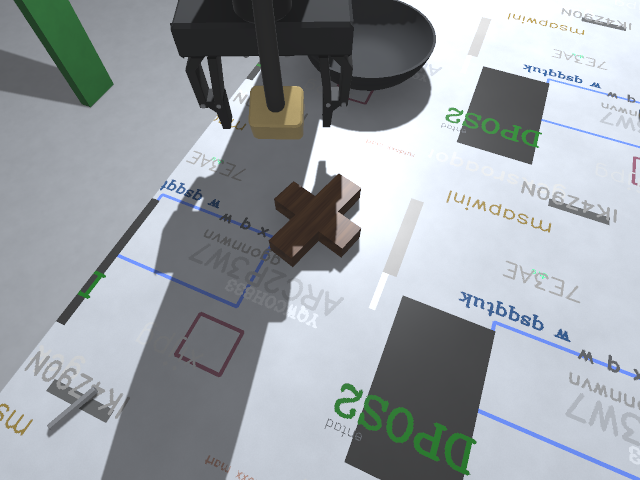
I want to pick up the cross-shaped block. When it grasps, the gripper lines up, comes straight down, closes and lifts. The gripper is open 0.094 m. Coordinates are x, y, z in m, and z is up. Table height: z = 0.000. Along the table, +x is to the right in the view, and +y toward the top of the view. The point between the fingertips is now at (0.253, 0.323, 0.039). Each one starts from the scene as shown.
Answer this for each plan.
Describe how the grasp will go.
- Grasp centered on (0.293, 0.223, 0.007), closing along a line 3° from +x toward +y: It's held firmly, and lifts cleanly.
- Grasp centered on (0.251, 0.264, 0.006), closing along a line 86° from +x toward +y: A finger catches its edge, and pushes it aside.
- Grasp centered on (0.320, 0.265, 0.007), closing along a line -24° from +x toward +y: It's held firmly, and lifts cleanly.
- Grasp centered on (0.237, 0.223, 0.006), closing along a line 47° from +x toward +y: A finger hits the cross-shaped block on the way in.
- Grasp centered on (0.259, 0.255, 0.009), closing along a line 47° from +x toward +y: It's held firmly, and lifts cleanly.
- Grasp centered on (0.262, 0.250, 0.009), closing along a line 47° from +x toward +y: It's held firmly, and lifts cleanly.
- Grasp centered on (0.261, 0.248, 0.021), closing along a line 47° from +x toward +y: The fingers miss it, and close on air.
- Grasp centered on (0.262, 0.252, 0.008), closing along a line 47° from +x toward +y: It's held firmly, and lifts cleanly.
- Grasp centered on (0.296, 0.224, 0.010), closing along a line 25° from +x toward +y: A finger hits the cross-shaped block on the way in.
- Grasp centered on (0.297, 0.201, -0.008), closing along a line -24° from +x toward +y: A finger hits the table on the way in.
